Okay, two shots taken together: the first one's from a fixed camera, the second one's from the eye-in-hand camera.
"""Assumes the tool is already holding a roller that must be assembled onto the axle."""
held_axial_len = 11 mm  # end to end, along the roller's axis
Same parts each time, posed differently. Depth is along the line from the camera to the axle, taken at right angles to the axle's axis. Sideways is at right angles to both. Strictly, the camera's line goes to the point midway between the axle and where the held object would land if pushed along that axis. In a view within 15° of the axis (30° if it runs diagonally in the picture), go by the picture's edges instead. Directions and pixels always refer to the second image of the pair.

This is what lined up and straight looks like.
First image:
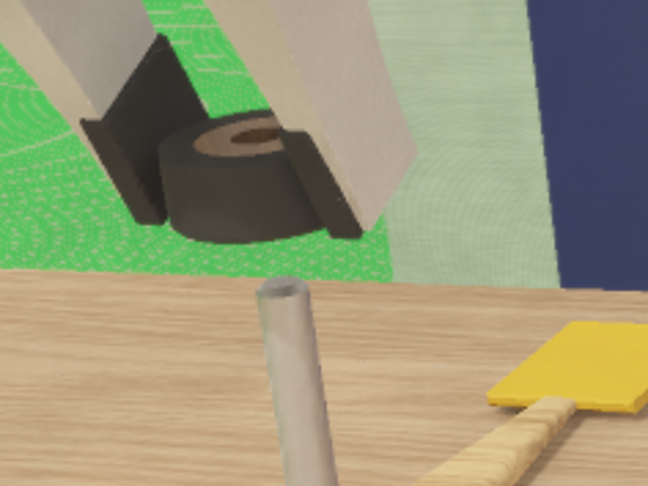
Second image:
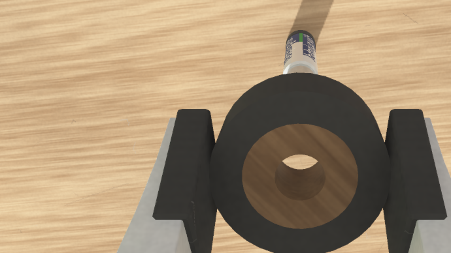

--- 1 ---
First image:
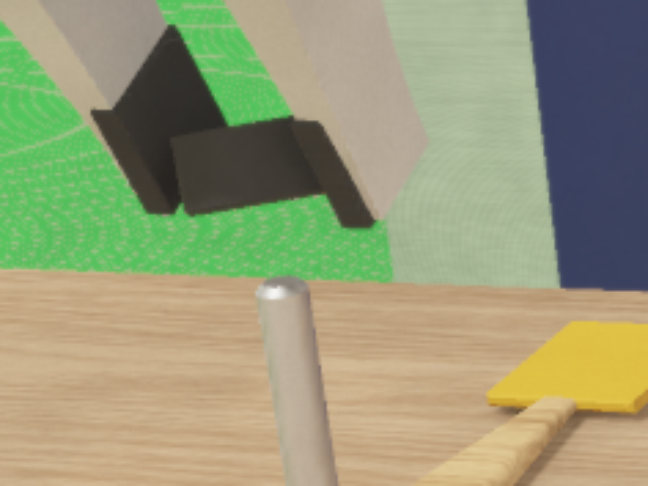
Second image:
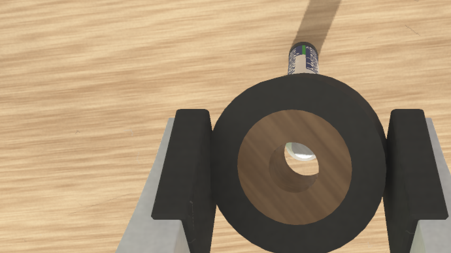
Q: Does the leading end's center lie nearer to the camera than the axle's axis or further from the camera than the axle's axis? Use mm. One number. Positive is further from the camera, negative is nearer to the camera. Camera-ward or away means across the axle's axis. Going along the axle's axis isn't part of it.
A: -3.3

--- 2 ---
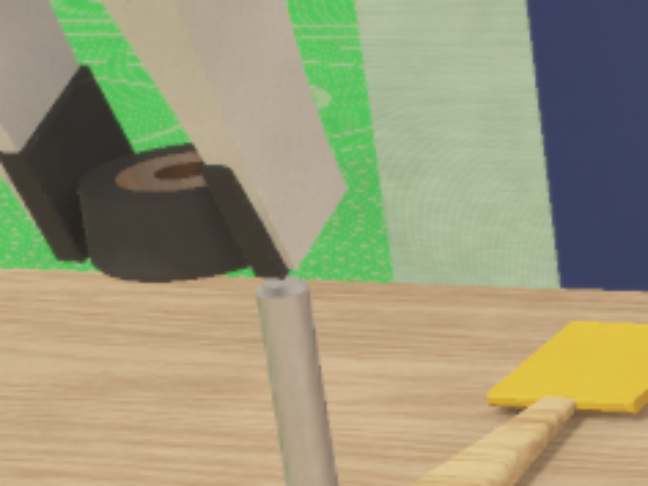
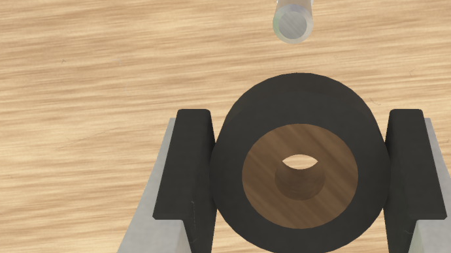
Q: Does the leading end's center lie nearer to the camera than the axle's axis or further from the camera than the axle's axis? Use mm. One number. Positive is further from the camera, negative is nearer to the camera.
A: 19.8

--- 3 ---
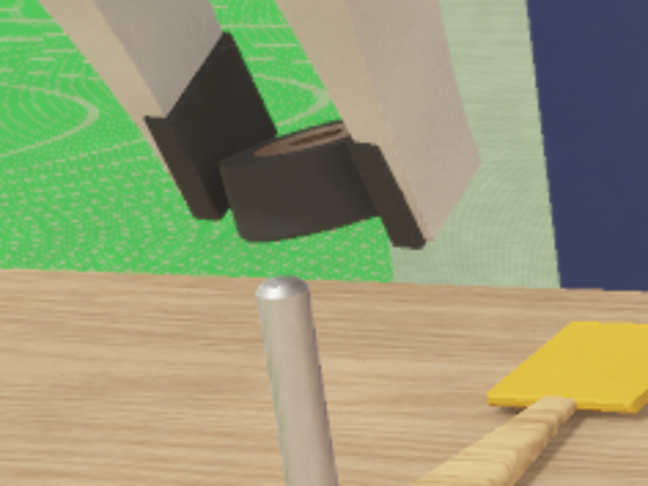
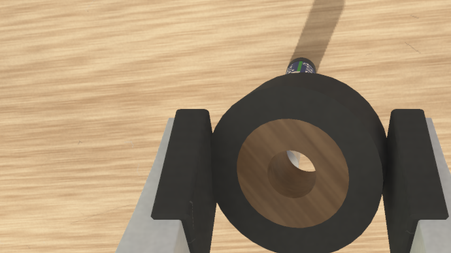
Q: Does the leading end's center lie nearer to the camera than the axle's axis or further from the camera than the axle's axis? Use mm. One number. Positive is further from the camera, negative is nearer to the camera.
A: -8.2

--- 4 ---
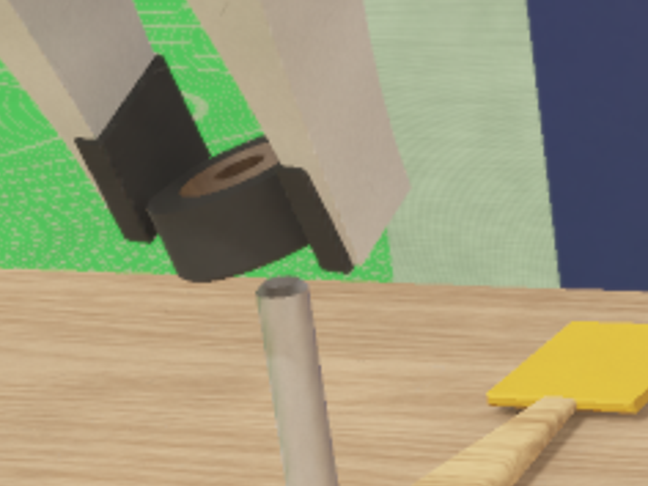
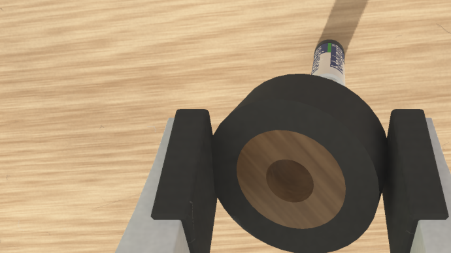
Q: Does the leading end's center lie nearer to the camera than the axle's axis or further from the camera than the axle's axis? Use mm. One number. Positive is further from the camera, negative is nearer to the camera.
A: -2.1

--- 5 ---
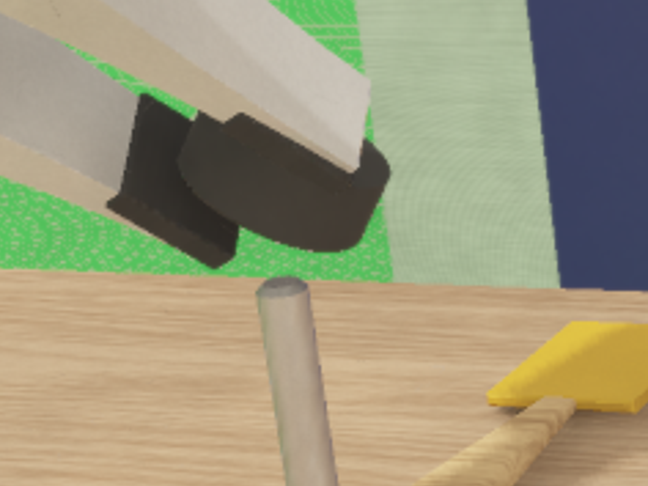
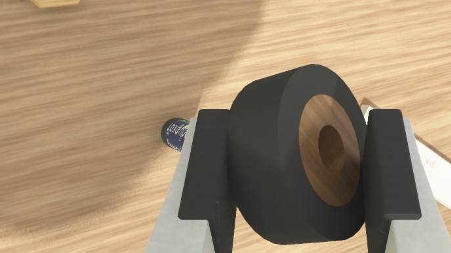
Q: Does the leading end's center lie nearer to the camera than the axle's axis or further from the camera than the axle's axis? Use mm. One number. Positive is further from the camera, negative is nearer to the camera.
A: -7.0
